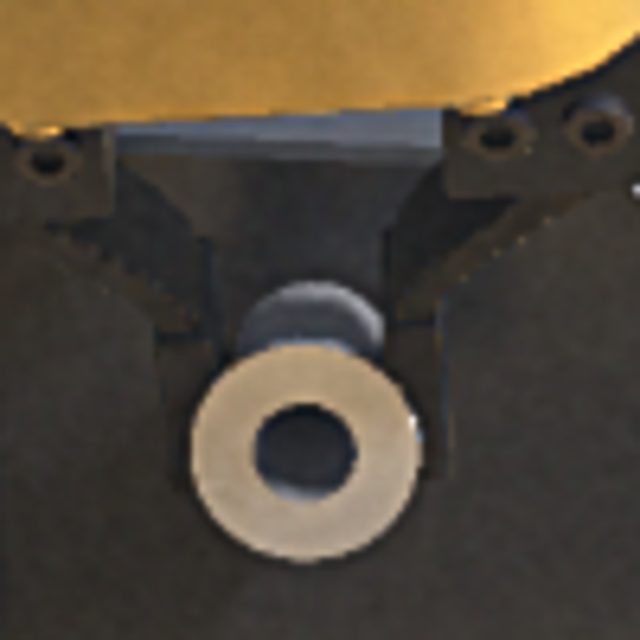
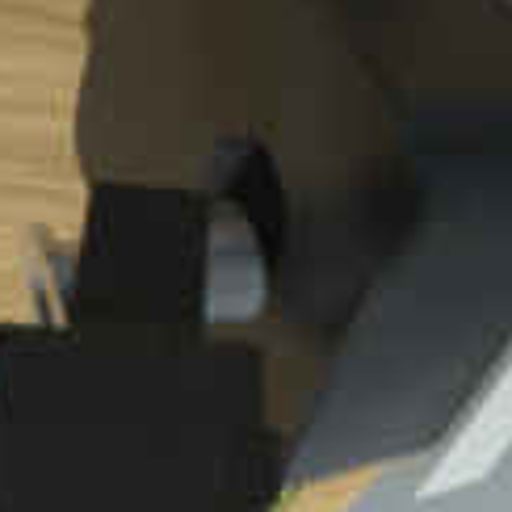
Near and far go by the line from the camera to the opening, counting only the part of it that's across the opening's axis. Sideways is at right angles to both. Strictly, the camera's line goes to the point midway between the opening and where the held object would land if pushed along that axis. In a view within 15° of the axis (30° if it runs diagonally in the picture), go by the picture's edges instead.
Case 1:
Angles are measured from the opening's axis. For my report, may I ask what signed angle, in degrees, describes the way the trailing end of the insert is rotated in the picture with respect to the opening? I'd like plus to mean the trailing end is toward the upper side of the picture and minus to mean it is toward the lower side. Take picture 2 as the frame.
-6°
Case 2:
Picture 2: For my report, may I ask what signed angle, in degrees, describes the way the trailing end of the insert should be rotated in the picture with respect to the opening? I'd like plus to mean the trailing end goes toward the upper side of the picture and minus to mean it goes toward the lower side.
+6°
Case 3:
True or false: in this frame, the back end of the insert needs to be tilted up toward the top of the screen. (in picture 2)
True
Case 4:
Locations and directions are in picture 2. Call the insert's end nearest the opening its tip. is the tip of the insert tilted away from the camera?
no
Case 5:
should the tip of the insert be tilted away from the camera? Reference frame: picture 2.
yes
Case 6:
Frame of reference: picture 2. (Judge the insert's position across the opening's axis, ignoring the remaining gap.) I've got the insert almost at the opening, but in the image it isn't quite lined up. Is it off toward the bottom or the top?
bottom
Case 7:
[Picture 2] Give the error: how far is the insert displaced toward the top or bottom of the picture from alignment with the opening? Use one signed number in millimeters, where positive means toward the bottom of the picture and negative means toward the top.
+6 mm
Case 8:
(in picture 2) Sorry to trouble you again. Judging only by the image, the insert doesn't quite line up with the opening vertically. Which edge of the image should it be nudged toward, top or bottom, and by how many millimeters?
Top, 6 mm
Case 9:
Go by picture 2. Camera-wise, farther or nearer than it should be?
Nearer
